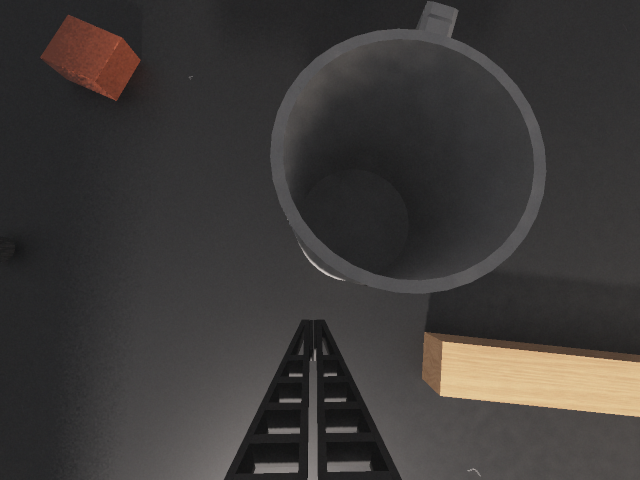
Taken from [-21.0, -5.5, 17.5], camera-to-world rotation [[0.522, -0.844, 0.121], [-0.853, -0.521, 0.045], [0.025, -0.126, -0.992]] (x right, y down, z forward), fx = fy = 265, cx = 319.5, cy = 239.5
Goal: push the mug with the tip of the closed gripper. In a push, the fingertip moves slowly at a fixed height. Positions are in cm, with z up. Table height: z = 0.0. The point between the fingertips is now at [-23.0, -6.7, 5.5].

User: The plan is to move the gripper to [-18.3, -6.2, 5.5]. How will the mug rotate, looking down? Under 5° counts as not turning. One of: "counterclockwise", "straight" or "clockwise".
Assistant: straight

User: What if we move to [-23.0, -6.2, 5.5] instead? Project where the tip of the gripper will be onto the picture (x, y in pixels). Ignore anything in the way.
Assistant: [303, 320]

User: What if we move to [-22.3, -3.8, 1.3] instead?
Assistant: [277, 276]
